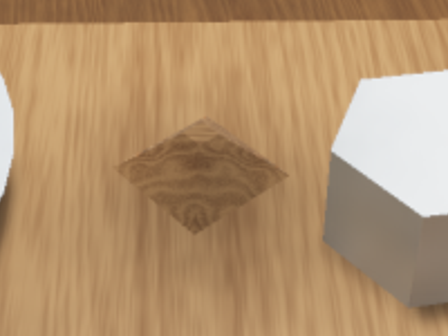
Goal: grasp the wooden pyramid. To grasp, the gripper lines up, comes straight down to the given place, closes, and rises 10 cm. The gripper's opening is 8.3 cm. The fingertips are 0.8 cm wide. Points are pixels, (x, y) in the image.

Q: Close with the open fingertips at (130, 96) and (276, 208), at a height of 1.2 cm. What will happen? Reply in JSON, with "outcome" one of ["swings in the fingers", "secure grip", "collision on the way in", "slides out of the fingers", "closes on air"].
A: {"outcome": "slides out of the fingers"}
